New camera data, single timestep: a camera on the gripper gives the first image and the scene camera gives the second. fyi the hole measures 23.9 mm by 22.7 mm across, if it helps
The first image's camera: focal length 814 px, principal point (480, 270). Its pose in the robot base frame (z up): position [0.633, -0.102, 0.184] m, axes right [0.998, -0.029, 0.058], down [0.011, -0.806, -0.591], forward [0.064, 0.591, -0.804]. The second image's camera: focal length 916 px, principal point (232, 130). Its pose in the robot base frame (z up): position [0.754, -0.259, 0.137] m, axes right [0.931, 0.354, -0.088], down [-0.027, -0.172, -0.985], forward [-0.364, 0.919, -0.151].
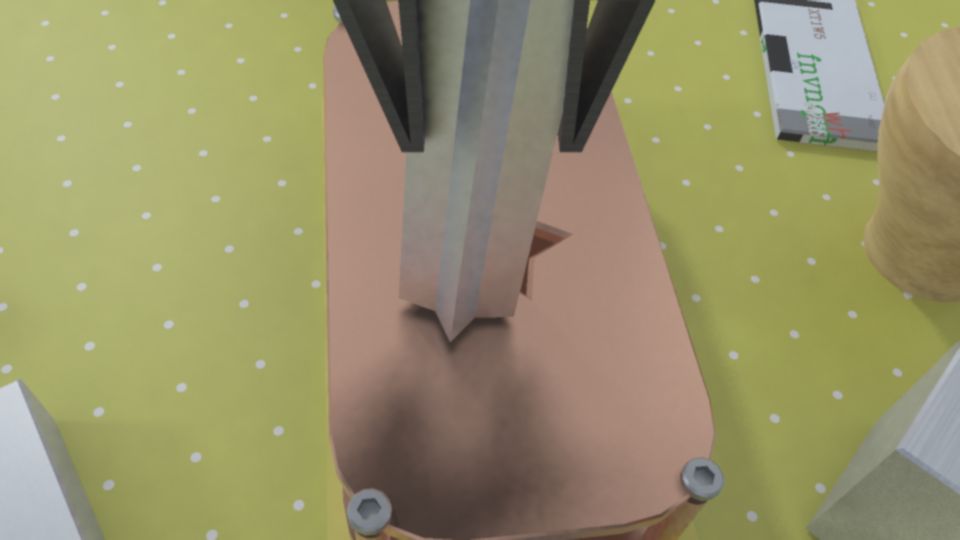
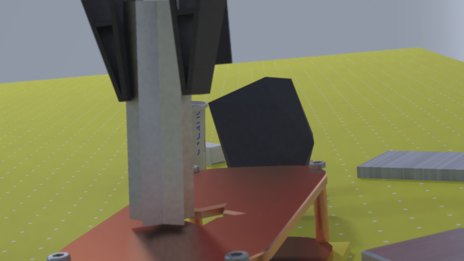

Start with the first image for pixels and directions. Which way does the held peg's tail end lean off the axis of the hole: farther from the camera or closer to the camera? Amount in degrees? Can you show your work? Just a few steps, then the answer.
If it were straight, the held peg would be seen about 35° from end-on
It's seen about 38° from end-on
Its tail end leans 38 - 35 = 3° farther from the camera, so its bottom points closer to the camera
Final answer: farther, 3°

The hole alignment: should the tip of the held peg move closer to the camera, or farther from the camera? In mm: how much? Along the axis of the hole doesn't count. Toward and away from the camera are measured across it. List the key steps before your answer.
The first image: bottom at (458, 292), hole at (495, 238)
The second image: bottom at (162, 219), hole at (201, 214)
Let g be the gap along the axis, d the offset away from the first image's camera, and s the offset to the right in the first image
s ≈ -5.3 mm
In the first image it looks -9.6 mm out along the axis: 0.63 g + 0.78 d + 0.02 s = -9.6
In the second image it looks -0.6 mm out along the axis: 0.97 g + 0.2 d - 0.12 s = -0.6
Solving: g = 1.5 mm, d = -13.4 mm
Final answer: farther, 13.4 mm

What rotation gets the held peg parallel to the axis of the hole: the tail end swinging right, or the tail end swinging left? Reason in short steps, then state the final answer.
Bottom at (458, 292)
50 mm back along its center line: (496, 34)
If it were straight, that would be at (474, 48)
The difference has a component of 19.7 px right
At about 8.52 px/mm, that's 19.7 / 8.52 = 2.3 mm
Its tail end leans asin(2.3 / 50) = 3° that way, so its bottom points left
Final answer: left
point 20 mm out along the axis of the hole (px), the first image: (504, 159)
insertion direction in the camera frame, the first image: [-0.06, 0.59, 0.80]
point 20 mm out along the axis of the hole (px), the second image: (194, 149)
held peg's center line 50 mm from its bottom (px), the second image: (157, 47)
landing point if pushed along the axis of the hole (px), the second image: (163, 225)
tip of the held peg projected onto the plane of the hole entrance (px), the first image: (458, 298)
